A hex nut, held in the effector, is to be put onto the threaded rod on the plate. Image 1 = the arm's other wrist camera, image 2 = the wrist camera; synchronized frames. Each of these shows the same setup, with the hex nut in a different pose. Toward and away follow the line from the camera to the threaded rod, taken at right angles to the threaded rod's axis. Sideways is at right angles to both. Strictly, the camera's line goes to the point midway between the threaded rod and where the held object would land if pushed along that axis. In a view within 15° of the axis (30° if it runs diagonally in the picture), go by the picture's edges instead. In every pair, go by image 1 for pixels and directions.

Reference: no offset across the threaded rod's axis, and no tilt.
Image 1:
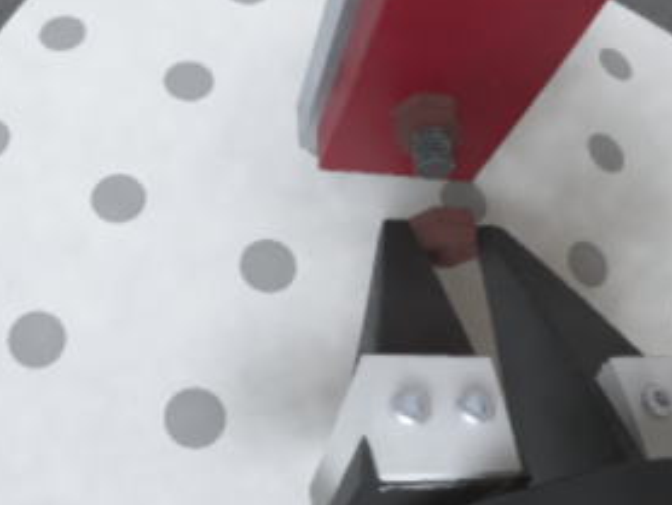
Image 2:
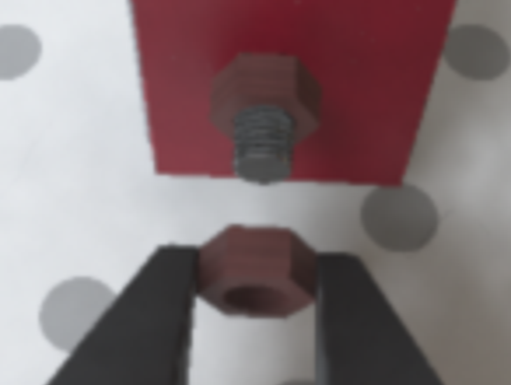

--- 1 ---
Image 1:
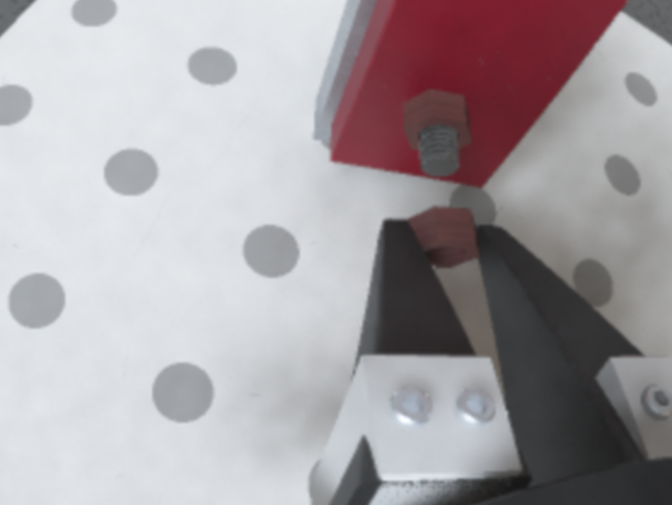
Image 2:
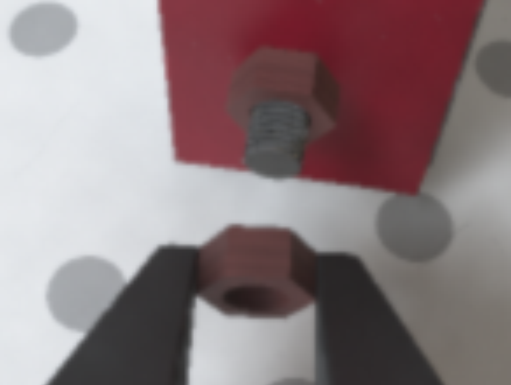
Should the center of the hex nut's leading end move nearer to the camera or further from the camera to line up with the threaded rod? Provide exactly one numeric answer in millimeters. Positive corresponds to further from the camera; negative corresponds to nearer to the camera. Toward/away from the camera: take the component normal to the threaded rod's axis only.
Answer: 0.0
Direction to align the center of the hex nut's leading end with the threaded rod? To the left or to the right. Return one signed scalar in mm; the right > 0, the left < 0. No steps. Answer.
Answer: 0.1
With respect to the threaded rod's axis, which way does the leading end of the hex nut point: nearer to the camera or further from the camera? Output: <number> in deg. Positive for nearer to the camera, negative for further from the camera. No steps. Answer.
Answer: 2.2
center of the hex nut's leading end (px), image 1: (440, 221)
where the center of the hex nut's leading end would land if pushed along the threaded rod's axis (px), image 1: (439, 167)
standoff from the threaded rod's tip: 11.9 mm

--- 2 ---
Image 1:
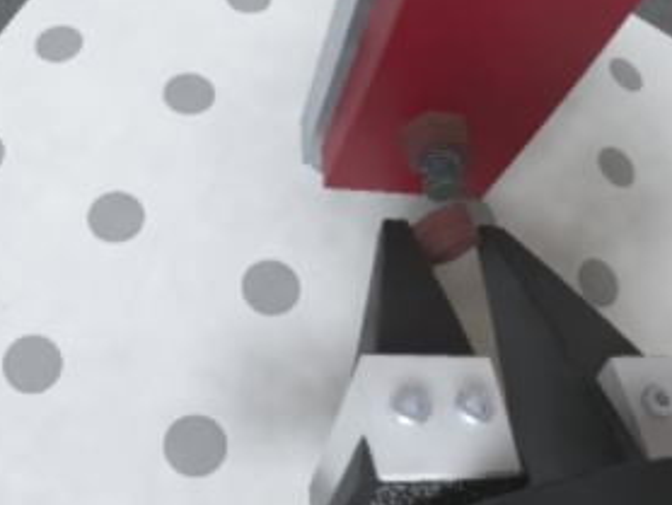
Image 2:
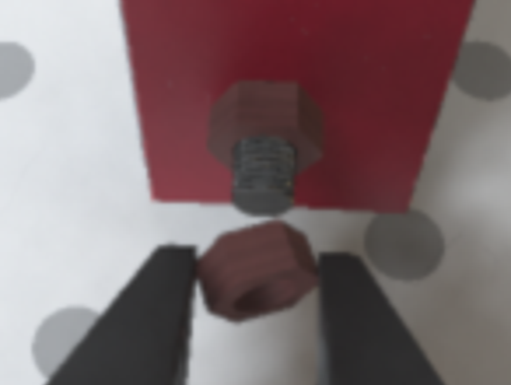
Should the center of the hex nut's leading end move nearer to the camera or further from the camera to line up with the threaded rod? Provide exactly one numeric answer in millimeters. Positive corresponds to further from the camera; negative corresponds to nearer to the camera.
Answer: -2.2
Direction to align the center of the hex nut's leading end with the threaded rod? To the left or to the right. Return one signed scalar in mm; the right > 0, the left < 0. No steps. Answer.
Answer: 2.5
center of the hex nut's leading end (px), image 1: (434, 221)
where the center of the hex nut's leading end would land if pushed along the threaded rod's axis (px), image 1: (432, 199)
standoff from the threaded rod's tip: 4.6 mm

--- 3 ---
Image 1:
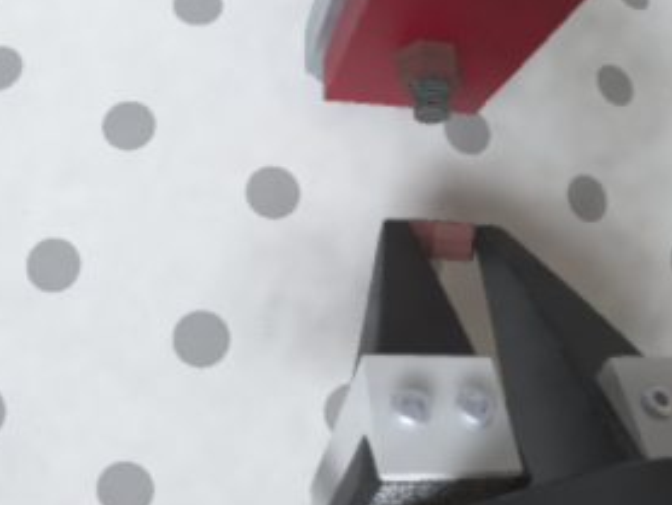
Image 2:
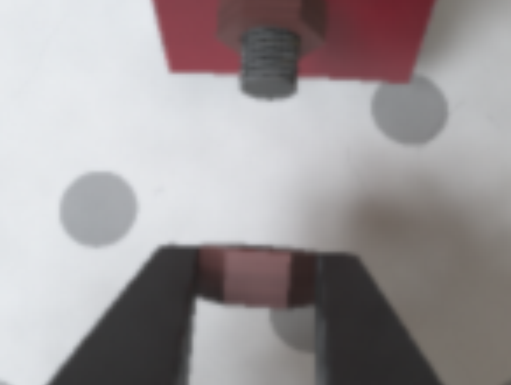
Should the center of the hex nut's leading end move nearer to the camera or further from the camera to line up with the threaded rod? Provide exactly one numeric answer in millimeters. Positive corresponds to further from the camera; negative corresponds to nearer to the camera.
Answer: 2.4
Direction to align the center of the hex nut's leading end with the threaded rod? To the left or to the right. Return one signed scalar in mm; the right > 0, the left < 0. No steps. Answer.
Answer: -0.9
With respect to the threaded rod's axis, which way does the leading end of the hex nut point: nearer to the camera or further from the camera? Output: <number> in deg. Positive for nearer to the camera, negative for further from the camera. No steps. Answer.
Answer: 15.3
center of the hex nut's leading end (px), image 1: (442, 221)
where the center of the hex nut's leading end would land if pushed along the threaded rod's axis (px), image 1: (436, 112)
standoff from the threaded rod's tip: 22.0 mm

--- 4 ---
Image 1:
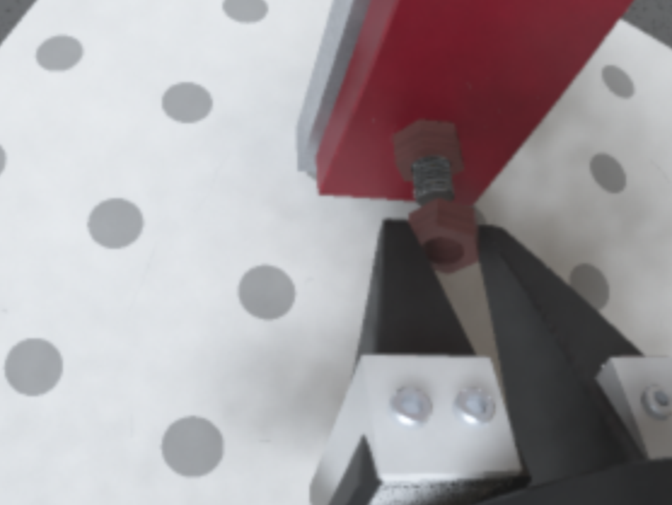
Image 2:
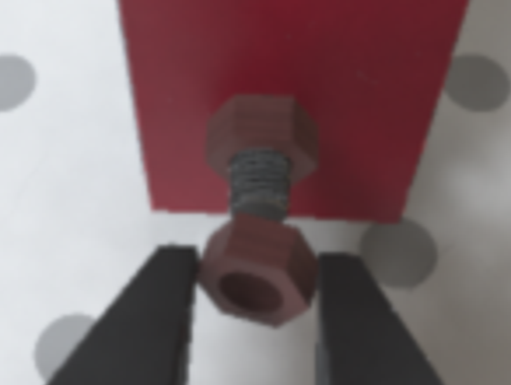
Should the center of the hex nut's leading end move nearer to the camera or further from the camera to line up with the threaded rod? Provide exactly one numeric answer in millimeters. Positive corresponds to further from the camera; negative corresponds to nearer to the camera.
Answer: 0.0
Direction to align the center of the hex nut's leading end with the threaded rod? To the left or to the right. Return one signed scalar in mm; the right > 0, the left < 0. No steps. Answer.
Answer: -1.3
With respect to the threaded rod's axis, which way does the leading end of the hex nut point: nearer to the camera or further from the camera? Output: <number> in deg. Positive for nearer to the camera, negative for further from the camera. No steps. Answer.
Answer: -15.1
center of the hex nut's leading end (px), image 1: (444, 222)
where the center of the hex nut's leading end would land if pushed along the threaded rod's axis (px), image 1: (441, 198)
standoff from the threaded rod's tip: 5.1 mm

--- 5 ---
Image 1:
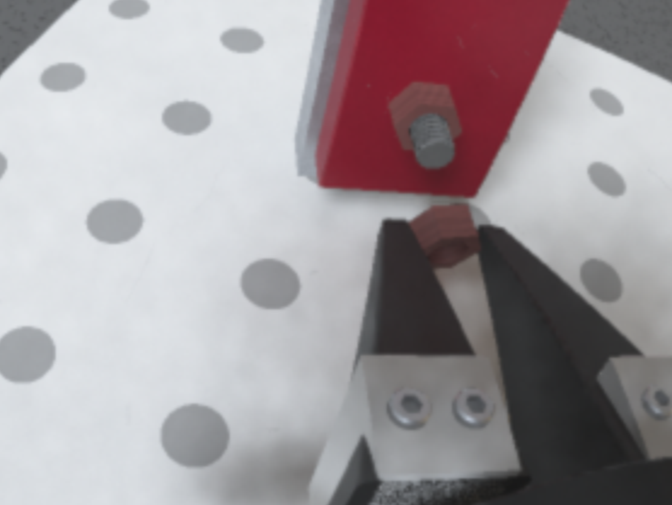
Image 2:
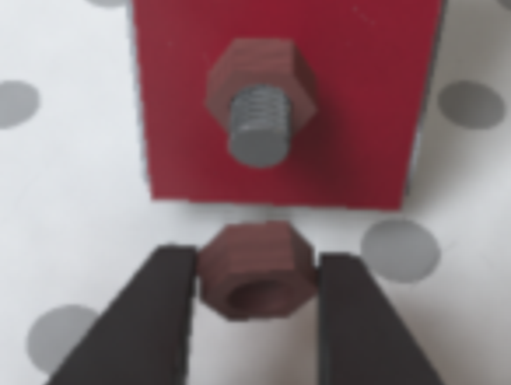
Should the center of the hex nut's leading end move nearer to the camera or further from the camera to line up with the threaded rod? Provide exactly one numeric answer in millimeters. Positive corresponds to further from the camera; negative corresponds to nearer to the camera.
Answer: -5.3
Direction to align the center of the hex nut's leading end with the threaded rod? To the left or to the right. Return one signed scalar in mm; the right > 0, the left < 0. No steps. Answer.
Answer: 2.7
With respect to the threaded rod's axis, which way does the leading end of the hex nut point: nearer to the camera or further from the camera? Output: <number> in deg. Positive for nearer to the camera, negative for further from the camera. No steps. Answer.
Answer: 10.7
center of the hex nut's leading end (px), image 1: (438, 221)
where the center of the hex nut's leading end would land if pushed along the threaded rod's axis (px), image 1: (427, 176)
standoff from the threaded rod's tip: 11.4 mm
